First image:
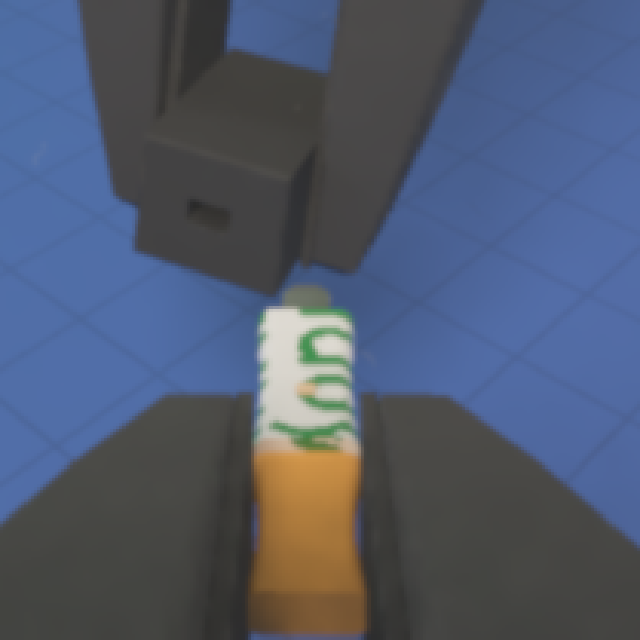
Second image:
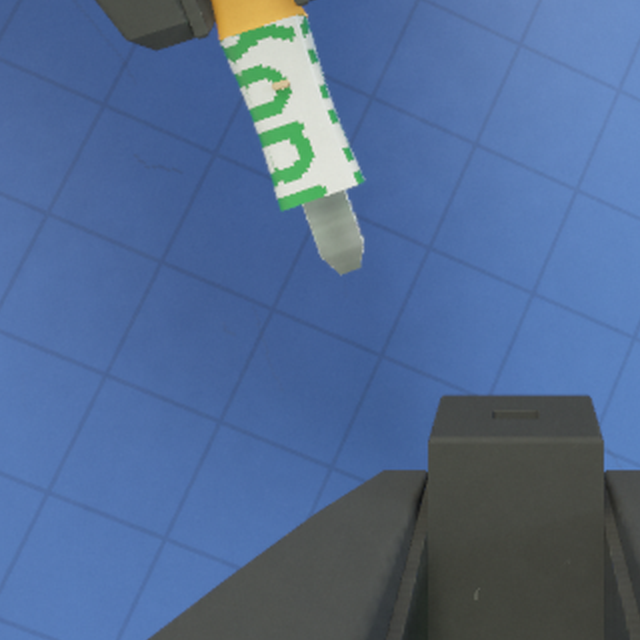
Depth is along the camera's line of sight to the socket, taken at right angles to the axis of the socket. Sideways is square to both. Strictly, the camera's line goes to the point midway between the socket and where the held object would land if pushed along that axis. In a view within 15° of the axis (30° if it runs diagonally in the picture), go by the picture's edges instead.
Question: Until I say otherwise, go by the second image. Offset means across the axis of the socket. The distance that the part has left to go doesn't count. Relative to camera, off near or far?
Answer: Near
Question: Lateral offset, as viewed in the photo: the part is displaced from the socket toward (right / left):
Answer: Left
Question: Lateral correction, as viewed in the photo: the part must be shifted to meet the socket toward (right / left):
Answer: Right
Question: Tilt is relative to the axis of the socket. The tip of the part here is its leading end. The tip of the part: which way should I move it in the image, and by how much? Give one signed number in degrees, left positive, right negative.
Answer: 19°
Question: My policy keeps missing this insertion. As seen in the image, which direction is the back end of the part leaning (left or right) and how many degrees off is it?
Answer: Left, 19 degrees
